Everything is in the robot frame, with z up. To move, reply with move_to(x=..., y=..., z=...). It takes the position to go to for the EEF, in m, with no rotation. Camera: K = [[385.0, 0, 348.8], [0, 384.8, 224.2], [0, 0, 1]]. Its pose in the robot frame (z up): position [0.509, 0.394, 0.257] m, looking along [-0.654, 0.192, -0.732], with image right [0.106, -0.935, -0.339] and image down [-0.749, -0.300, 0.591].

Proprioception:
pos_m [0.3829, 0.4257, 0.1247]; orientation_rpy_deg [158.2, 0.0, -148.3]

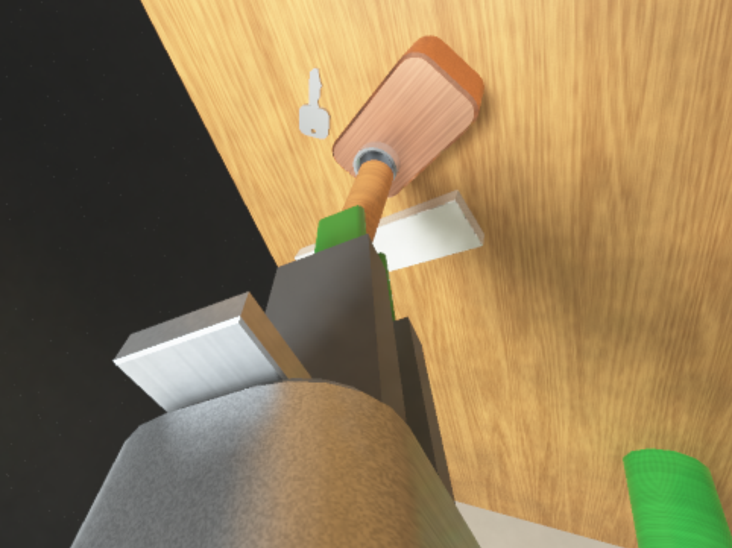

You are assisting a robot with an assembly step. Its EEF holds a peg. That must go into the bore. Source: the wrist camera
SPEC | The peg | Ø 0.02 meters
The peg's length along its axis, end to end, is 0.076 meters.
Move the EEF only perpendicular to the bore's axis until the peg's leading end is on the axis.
move_to(x=0.3814, y=0.4290, z=0.1247)
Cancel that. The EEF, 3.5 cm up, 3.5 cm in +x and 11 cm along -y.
move_to(x=0.4179, y=0.3157, z=0.1597)
